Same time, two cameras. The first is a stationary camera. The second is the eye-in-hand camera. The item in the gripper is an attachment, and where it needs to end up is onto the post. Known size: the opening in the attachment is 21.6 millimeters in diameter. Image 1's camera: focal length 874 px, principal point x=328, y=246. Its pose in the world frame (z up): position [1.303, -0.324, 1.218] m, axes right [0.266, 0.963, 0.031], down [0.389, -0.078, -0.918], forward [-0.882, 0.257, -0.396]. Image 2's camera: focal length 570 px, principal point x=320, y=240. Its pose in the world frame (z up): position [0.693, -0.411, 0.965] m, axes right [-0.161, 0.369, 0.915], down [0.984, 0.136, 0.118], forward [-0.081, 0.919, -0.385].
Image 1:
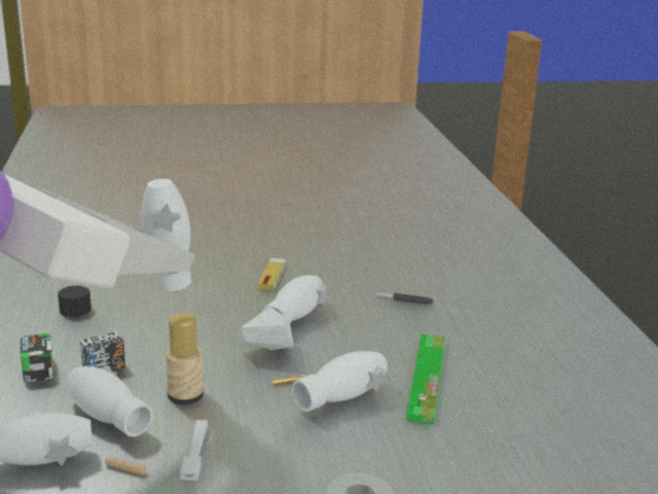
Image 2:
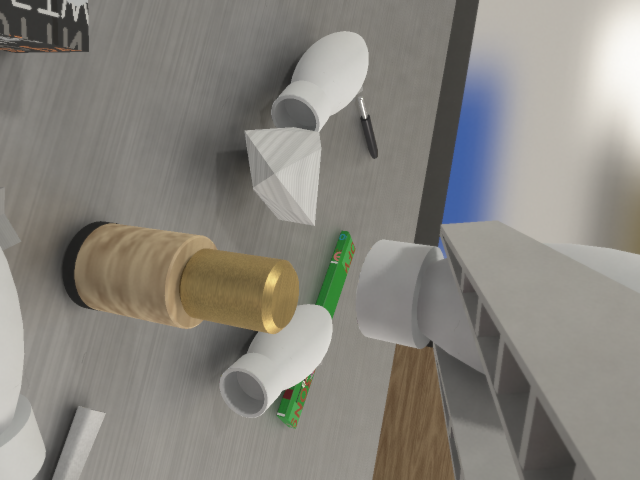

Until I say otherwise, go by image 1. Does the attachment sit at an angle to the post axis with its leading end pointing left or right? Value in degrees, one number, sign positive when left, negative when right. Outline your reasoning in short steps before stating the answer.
Leading end at x=174, y=283
50 mm back along its center line: x=165, y=224
If it were straight, that would be at x=171, y=222
The difference has a component of 6.2 px left
At about 1.37 px/mm, that's 6.2 / 1.37 = 4.5 mm
Its rear end leans asin(4.5 / 50) = 5° that way, so its leading end points right
Answer: -5
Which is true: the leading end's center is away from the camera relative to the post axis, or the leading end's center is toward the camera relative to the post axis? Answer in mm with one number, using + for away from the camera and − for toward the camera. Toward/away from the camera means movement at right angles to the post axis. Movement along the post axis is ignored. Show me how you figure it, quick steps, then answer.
Image 1: leading end at x=174, y=283, post at x=182, y=317
Image 2: leading end at x=376, y=288, post at x=285, y=298
Let g be the gap along the axis, d the offset away from image 1's camera, and s the offset to the right in image 1
s ≈ -4.9 mm
In image 1 it looks 26.7 mm out along the axis: 0.88 g + 0.47 d = 26.7
In image 2 it looks -6.5 mm across the axis (down is positive): -1.0 d + 0.06 s = -6.5
Solving: g = 27.0 mm, d = 6.2 mm
Answer: 6.2
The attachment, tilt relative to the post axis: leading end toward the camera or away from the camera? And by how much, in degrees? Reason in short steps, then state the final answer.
If it were straight, the attachment would be seen about 64° from end-on
It's seen about 63° from end-on
Its rear end leans 64 - 63 = 1° toward the camera, so its leading end points away from the camera
Answer: away, 1°
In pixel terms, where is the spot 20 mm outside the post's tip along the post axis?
x=181, y=294
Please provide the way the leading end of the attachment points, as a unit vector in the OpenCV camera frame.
[0.05, 0.90, 0.44]
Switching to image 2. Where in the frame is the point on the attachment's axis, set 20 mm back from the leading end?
x=452, y=301
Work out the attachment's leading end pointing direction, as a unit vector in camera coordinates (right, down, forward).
[-0.87, -0.12, 0.47]
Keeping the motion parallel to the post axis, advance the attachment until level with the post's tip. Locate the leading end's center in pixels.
x=283, y=273
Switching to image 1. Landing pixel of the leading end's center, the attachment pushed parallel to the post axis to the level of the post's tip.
x=175, y=314
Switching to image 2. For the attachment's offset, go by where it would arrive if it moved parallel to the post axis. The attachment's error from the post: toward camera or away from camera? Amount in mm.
Toward camera, 4.4 mm.
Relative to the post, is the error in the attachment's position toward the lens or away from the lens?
Toward the lens
